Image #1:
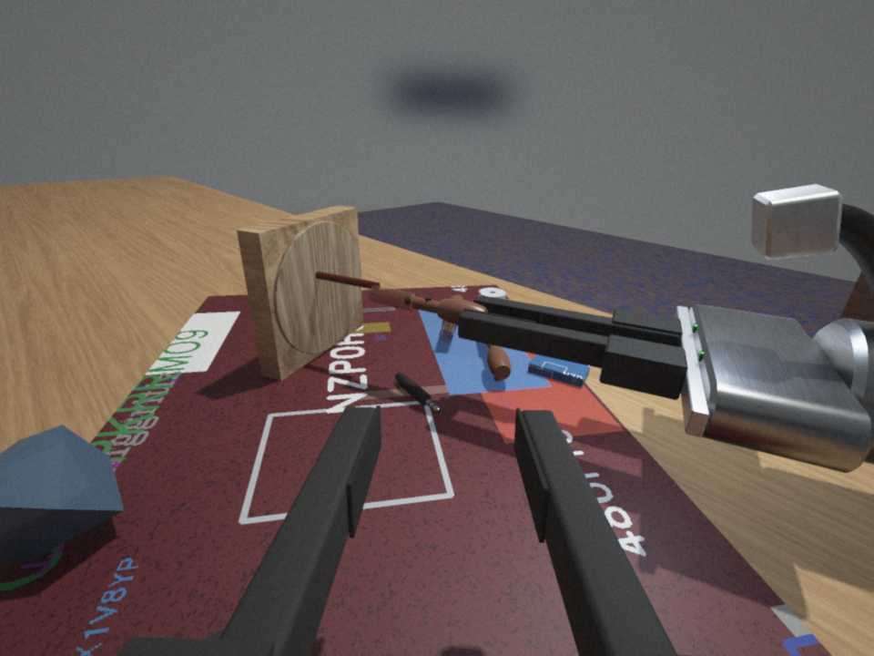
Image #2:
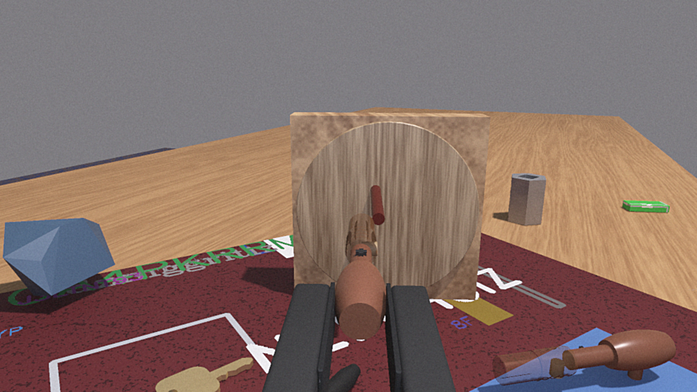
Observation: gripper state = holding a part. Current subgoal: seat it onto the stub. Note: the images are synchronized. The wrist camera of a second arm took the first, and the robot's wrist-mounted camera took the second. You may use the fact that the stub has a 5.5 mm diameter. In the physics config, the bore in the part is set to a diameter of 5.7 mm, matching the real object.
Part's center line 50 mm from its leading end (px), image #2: [360, 276]

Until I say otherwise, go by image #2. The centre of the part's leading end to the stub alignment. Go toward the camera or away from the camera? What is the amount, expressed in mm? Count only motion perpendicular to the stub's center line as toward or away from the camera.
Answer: Toward, 2.3 mm
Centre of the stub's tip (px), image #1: [378, 286]
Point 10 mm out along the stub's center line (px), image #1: [391, 288]
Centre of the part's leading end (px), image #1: [372, 293]
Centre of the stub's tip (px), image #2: [378, 219]

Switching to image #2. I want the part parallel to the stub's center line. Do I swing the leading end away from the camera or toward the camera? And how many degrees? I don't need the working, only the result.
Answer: Away, 1°

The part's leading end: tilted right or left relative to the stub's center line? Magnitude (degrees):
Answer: 0°

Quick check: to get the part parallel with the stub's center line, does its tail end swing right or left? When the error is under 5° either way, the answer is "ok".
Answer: ok
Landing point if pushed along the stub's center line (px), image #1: [372, 293]
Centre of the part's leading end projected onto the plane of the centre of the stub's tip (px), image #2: [361, 225]

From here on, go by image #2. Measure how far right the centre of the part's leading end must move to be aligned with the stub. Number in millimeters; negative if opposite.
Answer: +7.3

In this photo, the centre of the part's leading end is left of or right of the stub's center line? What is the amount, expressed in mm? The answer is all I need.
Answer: Left, 7.3 mm
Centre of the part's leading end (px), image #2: [361, 225]
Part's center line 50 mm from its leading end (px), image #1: [442, 308]
